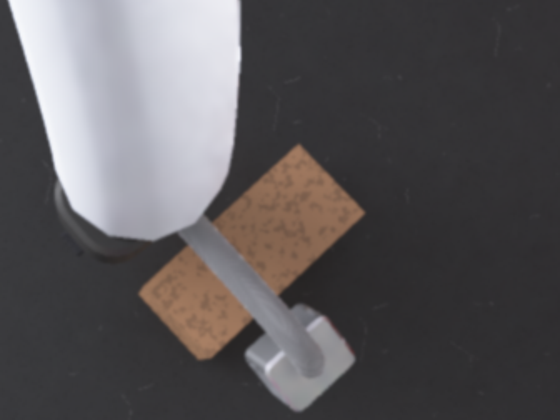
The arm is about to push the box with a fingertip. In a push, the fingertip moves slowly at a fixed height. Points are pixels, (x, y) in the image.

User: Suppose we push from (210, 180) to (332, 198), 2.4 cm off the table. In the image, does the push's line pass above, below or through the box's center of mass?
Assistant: Above it

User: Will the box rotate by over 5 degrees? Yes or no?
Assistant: Yes
